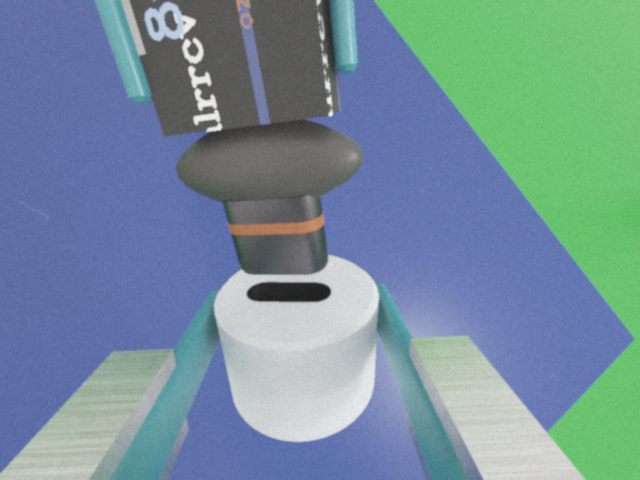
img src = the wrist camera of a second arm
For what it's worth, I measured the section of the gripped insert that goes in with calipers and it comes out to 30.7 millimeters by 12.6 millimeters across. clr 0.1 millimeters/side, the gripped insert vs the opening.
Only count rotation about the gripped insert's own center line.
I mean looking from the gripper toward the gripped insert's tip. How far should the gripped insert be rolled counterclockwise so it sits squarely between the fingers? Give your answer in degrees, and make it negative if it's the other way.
8
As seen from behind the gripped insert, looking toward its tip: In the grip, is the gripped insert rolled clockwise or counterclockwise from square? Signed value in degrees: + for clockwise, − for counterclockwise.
8
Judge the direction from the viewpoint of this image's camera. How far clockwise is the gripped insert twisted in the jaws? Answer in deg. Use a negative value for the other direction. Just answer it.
8
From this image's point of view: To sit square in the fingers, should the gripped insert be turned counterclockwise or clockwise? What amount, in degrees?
Counterclockwise, 8 degrees
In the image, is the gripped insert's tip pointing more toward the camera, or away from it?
Away
